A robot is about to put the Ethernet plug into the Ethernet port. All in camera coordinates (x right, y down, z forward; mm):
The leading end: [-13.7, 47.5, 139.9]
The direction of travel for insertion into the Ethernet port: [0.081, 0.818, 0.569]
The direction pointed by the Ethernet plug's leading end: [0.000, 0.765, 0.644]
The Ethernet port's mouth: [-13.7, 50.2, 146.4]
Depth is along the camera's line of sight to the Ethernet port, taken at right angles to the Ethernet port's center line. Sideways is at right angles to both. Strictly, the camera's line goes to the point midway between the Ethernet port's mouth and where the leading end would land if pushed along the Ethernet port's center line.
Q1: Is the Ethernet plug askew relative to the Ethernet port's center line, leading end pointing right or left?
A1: Left
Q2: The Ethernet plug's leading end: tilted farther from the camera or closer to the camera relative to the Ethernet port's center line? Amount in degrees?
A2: 6° farther
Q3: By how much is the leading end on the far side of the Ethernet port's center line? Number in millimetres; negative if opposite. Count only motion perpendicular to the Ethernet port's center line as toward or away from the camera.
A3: -3.8
